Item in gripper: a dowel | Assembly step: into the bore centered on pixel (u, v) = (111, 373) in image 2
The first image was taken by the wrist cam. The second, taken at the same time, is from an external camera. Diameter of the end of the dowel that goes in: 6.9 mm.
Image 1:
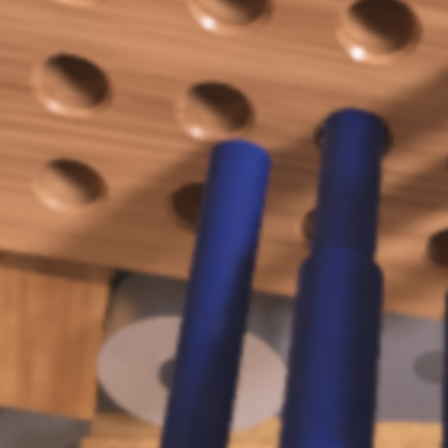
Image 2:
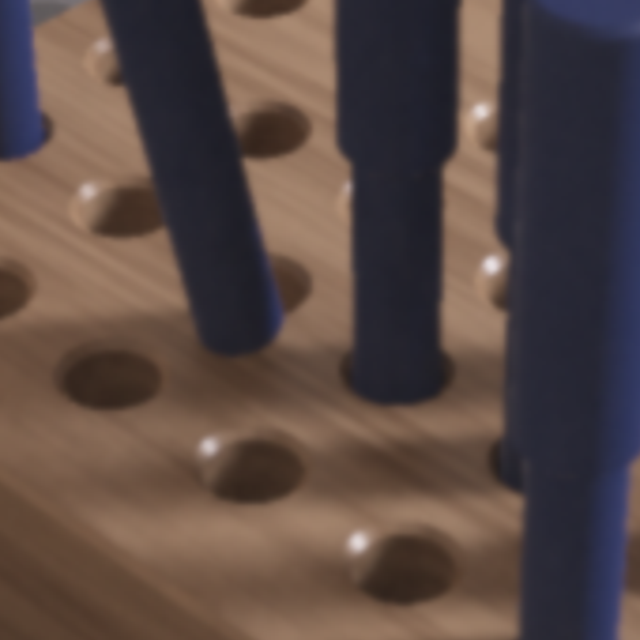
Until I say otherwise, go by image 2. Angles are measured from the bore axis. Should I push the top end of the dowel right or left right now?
Right

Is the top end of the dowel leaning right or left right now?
Left

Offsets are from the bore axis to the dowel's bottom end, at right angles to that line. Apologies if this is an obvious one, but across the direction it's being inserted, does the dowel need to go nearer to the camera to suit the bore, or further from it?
nearer

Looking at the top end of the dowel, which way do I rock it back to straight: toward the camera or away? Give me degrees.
Away from the camera, 8°
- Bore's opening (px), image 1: (203, 209)
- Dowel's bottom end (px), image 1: (240, 157)
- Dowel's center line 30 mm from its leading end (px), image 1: (201, 398)
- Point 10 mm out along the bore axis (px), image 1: (191, 272)
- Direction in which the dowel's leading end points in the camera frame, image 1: [0.06, -0.89, 0.46]
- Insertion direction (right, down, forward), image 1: [0.01, -0.78, 0.63]
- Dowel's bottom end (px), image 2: (239, 324)
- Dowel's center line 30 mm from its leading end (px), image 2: (159, 29)
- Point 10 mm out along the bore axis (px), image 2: (103, 267)
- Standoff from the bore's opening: 0.9 mm
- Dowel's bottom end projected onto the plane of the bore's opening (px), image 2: (240, 333)
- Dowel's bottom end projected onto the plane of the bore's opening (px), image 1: (241, 152)

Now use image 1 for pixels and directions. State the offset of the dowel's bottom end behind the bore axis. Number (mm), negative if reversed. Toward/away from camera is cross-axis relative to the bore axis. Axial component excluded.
-10.3

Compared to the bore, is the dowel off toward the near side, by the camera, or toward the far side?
Toward the near side, 10.3 mm.

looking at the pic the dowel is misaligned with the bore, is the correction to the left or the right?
to the left

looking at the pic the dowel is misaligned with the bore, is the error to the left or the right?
to the right
